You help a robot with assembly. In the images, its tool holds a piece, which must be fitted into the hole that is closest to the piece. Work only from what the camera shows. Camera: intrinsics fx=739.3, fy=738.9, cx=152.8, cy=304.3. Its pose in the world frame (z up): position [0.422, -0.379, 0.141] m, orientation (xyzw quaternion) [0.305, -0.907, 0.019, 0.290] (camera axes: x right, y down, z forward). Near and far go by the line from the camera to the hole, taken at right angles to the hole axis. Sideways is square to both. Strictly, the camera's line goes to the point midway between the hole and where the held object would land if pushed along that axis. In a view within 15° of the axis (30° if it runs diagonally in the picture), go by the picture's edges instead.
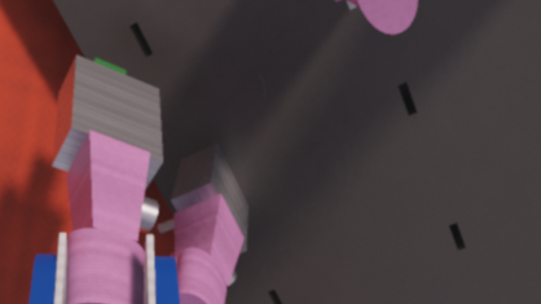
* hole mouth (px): (141, 40)
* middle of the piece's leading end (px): (109, 66)
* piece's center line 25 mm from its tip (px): (107, 159)
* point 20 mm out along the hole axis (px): (123, 71)
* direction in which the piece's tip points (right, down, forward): [-0.03, -0.77, 0.63]
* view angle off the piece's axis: 33°
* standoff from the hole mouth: 10.3 mm
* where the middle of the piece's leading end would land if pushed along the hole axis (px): (119, 51)
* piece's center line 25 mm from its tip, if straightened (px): (79, 114)
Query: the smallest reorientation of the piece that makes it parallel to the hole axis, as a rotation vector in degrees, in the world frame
[4, 13, -14]
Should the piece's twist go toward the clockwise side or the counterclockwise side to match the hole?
clockwise
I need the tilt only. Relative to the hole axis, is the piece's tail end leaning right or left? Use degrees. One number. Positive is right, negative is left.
+16
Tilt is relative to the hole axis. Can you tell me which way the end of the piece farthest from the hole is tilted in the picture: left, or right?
Right
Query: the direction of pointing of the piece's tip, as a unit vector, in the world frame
[0.13, -0.75, -0.65]
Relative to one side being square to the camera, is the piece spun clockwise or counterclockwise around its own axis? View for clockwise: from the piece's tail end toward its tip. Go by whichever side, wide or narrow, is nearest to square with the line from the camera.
clockwise
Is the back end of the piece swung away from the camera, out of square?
Yes
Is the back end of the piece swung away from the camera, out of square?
Yes
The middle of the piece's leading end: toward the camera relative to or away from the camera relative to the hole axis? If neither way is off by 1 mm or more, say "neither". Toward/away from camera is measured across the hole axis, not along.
away
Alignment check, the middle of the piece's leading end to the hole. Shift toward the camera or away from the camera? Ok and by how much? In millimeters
4.0 mm toward
